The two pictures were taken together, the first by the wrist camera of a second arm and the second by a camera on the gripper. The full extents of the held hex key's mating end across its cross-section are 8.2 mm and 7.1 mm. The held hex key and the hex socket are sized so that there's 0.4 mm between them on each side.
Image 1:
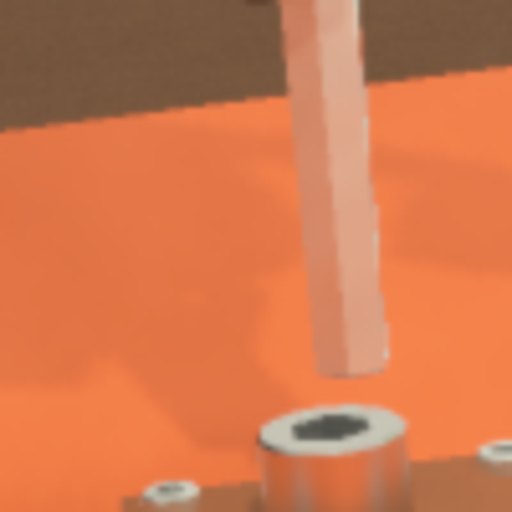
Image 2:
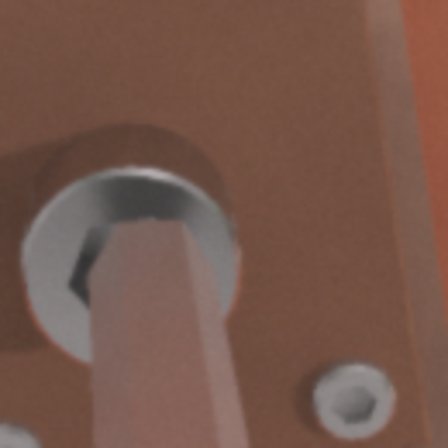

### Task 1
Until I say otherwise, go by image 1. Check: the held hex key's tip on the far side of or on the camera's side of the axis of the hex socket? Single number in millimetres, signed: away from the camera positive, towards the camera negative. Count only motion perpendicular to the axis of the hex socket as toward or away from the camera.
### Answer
-1.5

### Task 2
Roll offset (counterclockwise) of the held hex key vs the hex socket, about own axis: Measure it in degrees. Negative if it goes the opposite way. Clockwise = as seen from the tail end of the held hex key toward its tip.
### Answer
-9

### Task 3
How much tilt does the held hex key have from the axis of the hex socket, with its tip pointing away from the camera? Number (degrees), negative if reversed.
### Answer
1

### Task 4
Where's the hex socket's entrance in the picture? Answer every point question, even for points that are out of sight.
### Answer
(330, 427)

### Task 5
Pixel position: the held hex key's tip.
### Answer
(352, 368)

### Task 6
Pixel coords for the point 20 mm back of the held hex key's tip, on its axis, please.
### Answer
(335, 177)

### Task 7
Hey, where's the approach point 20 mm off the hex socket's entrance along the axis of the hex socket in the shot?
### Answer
(312, 239)

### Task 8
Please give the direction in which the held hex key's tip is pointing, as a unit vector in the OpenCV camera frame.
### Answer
[0.06, 0.95, 0.29]

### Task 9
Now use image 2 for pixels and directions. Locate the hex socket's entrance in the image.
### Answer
(131, 275)

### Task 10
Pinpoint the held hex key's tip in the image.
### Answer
(150, 269)

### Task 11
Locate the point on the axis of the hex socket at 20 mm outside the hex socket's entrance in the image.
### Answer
(136, 396)

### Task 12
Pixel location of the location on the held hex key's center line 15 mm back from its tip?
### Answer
(161, 361)

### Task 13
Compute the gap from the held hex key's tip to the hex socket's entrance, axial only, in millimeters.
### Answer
6.5

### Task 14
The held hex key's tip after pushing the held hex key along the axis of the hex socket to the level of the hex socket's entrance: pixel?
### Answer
(148, 235)

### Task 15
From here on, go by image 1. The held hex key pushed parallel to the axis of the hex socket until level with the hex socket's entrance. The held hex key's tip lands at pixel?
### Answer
(358, 429)

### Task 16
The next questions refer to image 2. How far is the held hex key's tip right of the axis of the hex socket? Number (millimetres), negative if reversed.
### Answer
1.3

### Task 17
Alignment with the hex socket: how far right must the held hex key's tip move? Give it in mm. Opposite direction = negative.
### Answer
-1.3

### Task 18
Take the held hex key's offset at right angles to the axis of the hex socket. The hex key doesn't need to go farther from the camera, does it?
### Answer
Yes, it does.

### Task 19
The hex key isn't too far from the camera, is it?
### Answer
No, it isn't.
